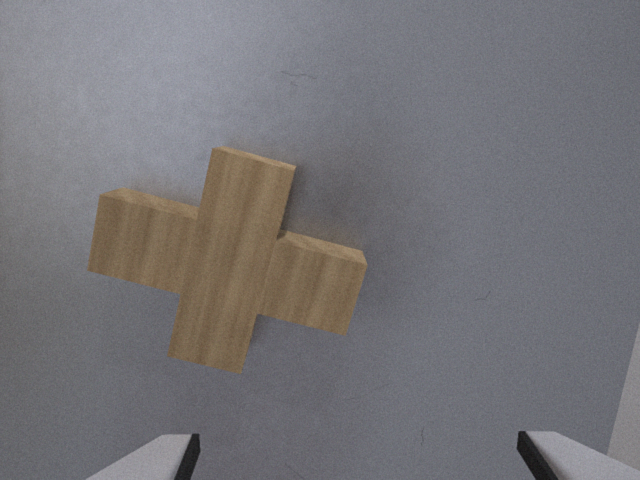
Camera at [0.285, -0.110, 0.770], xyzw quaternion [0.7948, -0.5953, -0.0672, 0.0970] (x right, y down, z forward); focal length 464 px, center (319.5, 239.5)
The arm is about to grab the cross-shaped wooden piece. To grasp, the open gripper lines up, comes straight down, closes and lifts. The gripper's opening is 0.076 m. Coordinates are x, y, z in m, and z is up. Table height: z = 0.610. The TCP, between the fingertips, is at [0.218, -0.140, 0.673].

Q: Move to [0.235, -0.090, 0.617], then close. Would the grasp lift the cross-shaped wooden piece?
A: No

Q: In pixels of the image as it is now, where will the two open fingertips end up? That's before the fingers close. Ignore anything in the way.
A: [107, 255] and [330, 254]

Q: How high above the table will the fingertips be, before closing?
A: 0.007 m

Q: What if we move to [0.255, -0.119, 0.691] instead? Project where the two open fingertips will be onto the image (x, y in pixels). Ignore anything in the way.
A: [110, 304] and [526, 302]
